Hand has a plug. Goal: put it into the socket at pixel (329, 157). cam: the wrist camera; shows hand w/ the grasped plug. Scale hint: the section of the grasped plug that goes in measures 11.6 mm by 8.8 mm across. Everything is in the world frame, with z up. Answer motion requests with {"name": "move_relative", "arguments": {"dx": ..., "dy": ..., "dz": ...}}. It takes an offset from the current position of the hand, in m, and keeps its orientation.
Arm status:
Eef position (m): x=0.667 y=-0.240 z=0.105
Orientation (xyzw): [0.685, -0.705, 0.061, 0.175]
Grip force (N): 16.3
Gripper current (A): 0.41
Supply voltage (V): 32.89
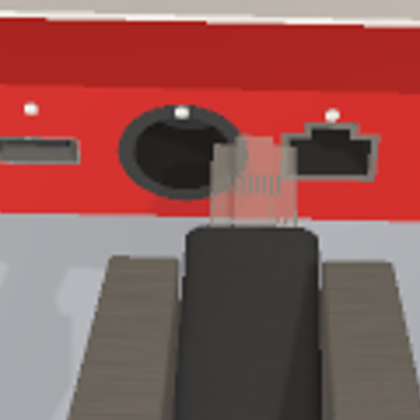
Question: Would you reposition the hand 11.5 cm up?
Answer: {"name": "move_relative", "arguments": {"dx": 0.000, "dy": 0.000, "dz": 0.115}}
